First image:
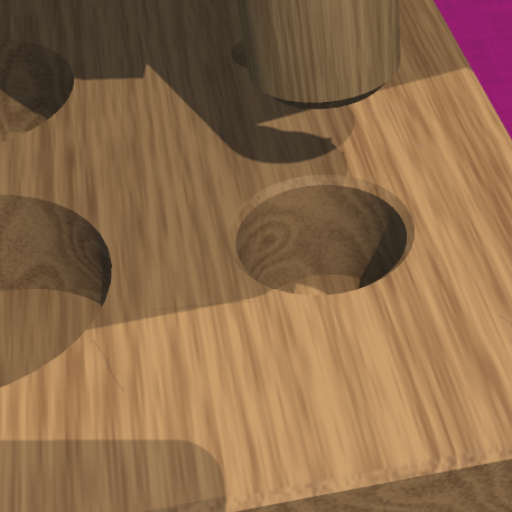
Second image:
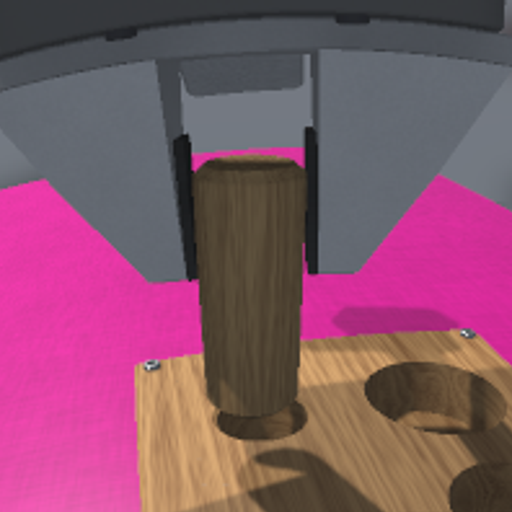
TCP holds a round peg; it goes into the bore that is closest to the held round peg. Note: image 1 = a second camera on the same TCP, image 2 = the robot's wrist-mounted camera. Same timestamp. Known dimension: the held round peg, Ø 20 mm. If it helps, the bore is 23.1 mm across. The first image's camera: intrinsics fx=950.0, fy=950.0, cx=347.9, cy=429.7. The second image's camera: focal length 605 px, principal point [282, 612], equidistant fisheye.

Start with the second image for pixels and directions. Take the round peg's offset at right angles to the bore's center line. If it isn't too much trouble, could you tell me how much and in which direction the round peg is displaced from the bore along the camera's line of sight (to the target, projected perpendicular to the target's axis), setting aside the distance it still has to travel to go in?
14.7 mm toward the camera

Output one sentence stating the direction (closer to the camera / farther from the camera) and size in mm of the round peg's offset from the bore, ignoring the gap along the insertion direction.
The round peg is 14.7 mm closer to the camera.

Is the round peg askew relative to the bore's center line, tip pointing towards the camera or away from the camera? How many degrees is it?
4° away

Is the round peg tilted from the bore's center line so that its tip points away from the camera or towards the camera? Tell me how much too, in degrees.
4° away

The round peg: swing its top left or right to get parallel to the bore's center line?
Left
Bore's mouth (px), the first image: [320, 231]
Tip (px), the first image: [325, 78]
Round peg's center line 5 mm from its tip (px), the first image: [322, 41]
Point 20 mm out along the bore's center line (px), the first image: [312, 96]
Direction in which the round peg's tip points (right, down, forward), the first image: [0.08, 0.67, 0.73]
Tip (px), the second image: [252, 397]
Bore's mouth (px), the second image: [262, 413]
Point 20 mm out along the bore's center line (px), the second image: [257, 342]
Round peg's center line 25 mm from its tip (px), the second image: [250, 294]
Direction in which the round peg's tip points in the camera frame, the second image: [-0.02, 0.58, 0.81]
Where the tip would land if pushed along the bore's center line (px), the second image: [255, 447]
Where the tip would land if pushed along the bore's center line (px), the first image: [330, 164]

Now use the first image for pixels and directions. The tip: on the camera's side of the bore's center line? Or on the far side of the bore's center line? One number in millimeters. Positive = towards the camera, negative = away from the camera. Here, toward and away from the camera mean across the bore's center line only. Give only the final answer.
-14.7

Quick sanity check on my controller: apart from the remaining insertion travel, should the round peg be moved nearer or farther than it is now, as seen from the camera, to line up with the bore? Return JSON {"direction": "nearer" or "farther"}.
{"direction": "nearer"}
